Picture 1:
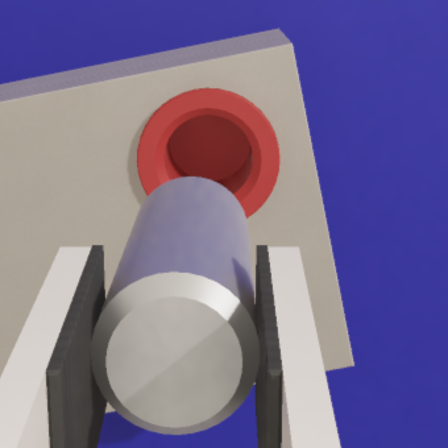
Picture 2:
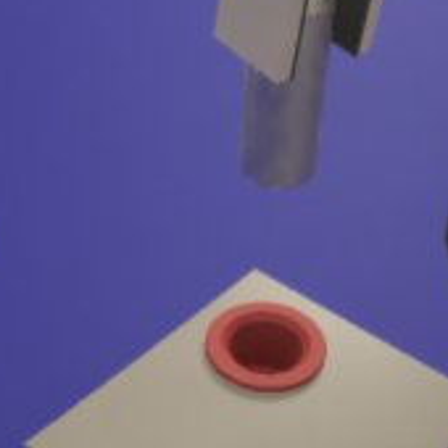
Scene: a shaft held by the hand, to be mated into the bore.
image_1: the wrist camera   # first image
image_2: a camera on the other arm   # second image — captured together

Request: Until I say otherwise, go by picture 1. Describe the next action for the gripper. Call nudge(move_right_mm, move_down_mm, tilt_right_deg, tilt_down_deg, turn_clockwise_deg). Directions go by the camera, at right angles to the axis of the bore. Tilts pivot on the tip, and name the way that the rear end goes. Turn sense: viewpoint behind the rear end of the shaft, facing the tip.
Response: nudge(1.7, 2.5, 0, 1, 0)
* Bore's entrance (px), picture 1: [208, 160]
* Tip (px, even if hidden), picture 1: [191, 228]
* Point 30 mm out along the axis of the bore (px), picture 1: [205, 195]
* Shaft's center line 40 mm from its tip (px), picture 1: [178, 328]
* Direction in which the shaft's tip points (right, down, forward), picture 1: [0.00, -0.10, 1.00]
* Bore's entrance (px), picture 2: [266, 342]
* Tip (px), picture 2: [276, 172]
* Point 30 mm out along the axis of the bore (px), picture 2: [277, 262]
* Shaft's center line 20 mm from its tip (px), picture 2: [283, 101]
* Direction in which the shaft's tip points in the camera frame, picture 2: [-0.03, 0.84, 0.54]
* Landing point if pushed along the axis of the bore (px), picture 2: [256, 339]
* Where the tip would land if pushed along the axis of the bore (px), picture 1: [201, 150]
